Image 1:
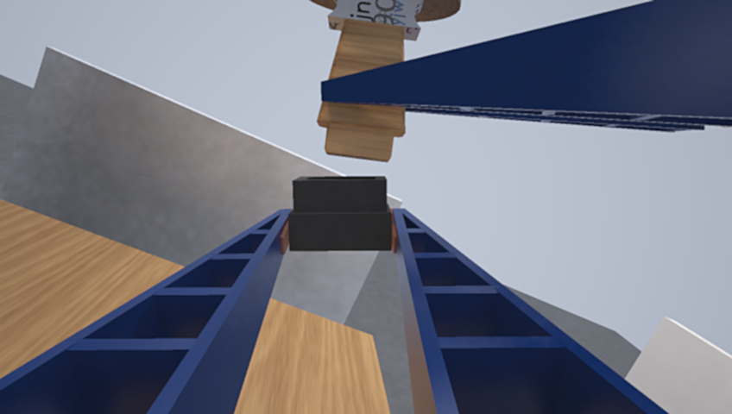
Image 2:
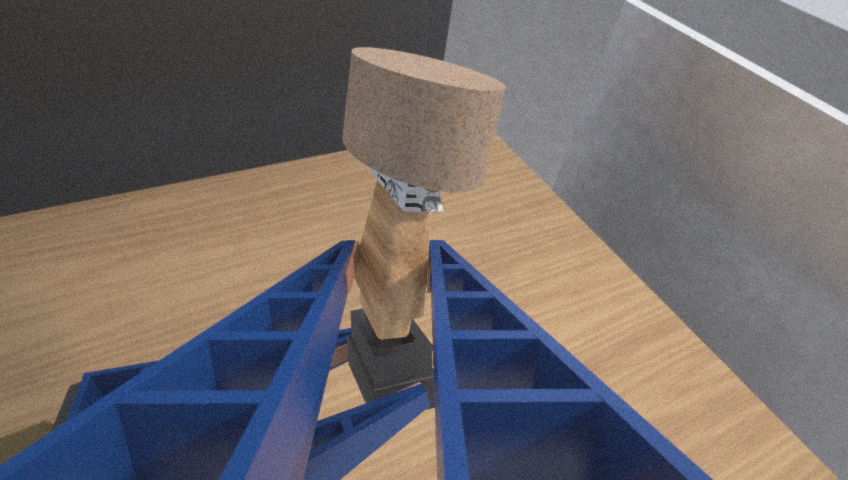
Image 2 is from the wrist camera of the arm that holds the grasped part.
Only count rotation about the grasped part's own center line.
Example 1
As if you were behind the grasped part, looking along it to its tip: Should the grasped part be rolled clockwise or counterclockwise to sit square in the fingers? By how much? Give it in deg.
Clockwise, 22°
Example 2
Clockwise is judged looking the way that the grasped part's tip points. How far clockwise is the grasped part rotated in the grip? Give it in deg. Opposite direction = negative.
-22
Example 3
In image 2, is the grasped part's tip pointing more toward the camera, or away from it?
Away
